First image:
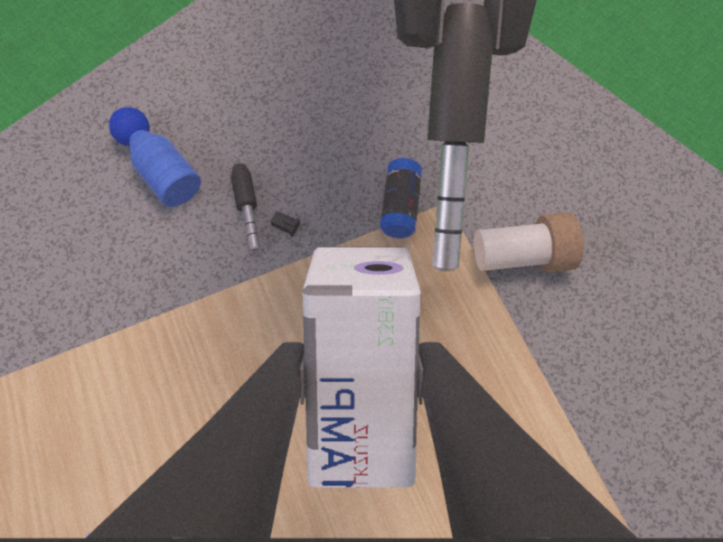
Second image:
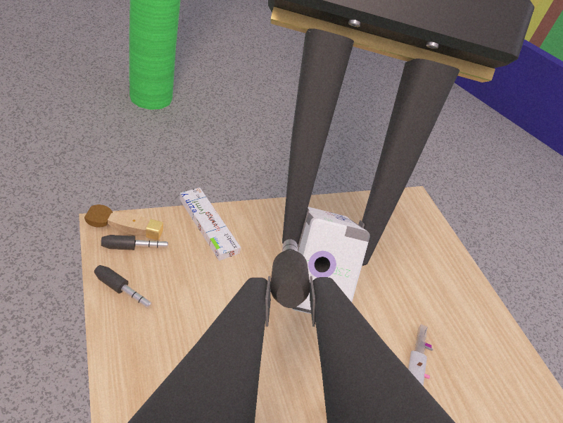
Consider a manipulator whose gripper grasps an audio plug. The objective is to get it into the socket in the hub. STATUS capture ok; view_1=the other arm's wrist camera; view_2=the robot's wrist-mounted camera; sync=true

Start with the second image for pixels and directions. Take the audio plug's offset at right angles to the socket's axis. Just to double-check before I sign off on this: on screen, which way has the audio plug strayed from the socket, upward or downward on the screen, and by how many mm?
Upward, 8.6 mm
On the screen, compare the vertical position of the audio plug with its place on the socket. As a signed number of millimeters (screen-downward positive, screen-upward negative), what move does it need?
+8.6 mm
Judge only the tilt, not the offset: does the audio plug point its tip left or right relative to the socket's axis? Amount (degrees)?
4° right
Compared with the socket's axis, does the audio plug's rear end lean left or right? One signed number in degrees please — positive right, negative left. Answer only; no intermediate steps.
-4
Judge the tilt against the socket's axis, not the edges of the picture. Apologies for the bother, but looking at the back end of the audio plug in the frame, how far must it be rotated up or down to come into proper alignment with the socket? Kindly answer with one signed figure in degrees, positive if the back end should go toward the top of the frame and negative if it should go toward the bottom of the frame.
+4°
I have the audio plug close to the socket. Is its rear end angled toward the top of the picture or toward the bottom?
Bottom
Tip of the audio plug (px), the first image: [445, 269]
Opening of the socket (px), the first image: [378, 267]
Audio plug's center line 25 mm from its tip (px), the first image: [453, 163]
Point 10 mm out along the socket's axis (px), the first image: [378, 228]
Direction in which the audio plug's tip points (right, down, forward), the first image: [-0.05, 0.98, 0.19]
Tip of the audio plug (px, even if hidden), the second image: [290, 245]
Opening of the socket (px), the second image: [322, 264]
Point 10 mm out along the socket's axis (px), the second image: [325, 270]
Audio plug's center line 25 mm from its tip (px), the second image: [290, 263]
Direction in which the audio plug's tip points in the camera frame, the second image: [0.02, -0.19, 0.98]
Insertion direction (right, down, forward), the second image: [-0.06, -0.12, 0.99]
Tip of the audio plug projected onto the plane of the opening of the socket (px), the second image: [289, 245]
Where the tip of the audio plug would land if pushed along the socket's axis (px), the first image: [445, 273]
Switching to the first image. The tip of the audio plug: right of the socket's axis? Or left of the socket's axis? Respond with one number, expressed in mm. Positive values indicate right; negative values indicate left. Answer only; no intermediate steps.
16.1
